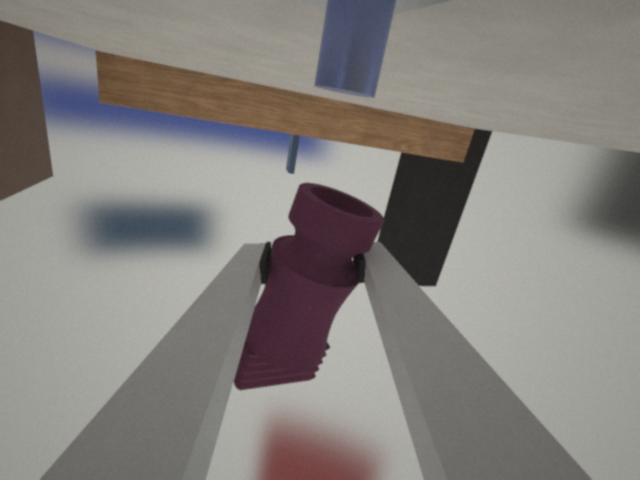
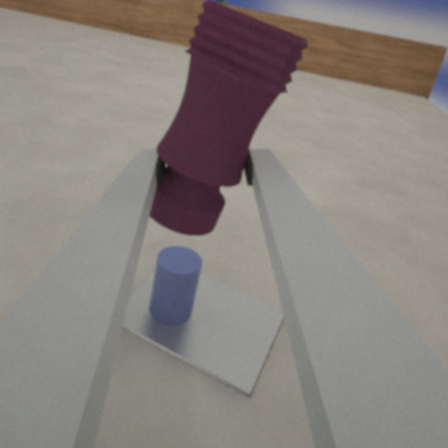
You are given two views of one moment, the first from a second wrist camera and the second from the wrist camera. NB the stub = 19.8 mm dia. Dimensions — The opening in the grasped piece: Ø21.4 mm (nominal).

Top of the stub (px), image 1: [344, 91]
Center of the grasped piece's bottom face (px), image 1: [342, 201]
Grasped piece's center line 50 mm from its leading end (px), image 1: [290, 323]
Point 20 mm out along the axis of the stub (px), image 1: [332, 154]
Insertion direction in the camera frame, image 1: [0.18, -0.91, -0.37]
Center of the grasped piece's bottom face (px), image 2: [179, 212]
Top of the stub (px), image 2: [179, 259]
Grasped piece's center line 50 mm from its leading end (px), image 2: [229, 88]
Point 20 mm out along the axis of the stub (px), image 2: [187, 219]
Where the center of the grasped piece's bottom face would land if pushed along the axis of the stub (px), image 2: [166, 281]
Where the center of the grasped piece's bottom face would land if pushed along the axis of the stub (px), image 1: [365, 92]
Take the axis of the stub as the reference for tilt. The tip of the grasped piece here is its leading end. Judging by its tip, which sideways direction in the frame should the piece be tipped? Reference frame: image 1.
Left
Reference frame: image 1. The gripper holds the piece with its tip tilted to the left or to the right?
The tip is tilted to the right.
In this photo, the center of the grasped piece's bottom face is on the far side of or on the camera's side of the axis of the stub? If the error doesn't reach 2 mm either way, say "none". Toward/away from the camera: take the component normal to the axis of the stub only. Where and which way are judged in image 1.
Camera's side
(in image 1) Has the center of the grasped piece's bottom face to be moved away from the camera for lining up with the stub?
Yes
